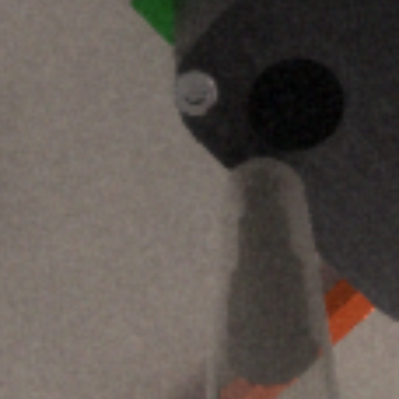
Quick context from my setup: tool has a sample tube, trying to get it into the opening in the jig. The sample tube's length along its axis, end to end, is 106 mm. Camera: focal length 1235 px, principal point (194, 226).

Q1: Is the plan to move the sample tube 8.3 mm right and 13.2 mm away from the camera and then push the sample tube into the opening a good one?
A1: Not yet. That move goes the wrong way. Tilt the sample tube's back end 8 degrees away from the camera, pivoting on its leading end. Shift the sample tube 8.3 mm right and 13.2 mm towards the camera. Then slide it straight in.

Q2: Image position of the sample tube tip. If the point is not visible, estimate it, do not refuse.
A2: (262, 197)

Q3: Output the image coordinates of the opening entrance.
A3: (296, 105)

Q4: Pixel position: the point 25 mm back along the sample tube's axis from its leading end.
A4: (265, 246)

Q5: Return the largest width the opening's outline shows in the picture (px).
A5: 99

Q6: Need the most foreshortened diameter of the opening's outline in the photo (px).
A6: 92

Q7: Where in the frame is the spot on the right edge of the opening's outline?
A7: (344, 94)

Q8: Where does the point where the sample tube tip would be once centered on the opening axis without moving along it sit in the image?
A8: (296, 107)

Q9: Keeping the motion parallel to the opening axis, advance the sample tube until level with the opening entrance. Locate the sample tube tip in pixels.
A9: (262, 194)

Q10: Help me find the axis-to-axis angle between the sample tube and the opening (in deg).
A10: 9
